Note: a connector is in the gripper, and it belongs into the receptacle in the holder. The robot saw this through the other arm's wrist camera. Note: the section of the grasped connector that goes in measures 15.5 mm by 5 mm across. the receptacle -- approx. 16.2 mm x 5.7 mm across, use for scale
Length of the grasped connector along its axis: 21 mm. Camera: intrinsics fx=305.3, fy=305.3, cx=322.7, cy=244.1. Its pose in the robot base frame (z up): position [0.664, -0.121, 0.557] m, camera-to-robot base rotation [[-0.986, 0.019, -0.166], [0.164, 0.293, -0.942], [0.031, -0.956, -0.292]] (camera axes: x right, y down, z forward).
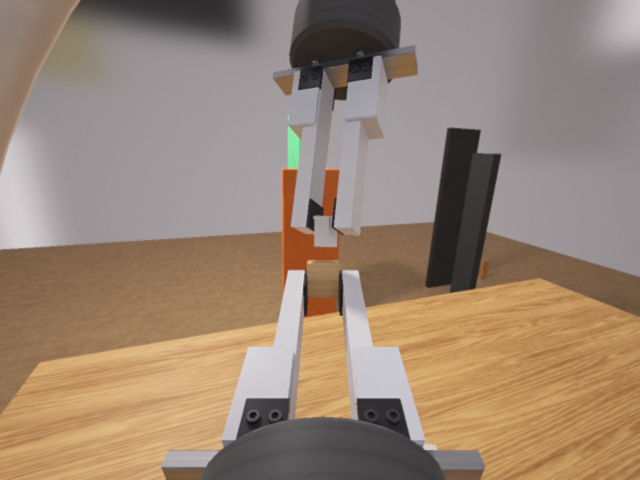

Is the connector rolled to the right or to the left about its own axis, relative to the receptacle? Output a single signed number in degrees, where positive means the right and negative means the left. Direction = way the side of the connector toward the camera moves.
-4
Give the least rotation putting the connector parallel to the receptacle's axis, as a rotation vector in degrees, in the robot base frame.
[2, 0, 0]
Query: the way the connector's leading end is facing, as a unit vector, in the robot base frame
[0.00, 0.13, -0.99]
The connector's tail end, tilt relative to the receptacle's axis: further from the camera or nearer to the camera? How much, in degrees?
2° nearer
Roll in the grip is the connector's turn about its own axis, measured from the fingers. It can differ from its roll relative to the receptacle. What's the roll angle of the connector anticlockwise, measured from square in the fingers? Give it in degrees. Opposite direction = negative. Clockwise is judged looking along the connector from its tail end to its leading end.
17
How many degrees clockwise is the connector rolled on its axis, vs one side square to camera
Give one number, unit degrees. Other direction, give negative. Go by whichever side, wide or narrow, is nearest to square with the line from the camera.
4
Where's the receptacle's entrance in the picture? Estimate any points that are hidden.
(323, 262)
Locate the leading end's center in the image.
(325, 246)
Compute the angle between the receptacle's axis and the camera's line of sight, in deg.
79
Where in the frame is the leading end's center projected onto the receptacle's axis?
(323, 247)
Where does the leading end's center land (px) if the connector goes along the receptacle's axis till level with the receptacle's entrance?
(325, 260)
